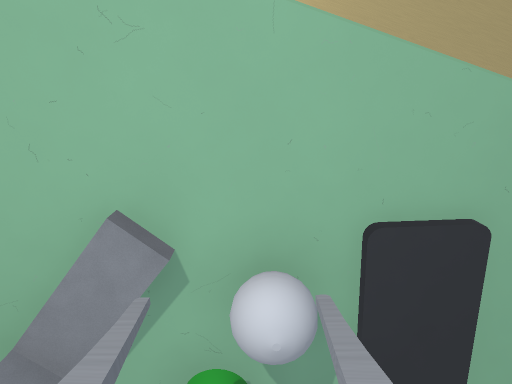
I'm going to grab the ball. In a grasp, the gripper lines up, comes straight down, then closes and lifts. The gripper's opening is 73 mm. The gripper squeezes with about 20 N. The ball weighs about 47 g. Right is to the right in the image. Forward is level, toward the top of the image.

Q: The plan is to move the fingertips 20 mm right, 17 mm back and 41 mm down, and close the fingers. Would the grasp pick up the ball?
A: No.

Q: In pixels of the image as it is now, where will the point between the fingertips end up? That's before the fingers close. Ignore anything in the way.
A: (273, 283)

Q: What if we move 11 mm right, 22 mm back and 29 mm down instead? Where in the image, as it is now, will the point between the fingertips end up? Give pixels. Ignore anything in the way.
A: (256, 304)

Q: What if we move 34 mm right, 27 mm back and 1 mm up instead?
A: (307, 350)

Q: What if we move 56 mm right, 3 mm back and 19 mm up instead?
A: (372, 332)

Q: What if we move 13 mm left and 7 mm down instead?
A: (206, 290)

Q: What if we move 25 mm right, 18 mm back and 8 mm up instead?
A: (290, 346)

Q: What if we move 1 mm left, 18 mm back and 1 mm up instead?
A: (230, 334)
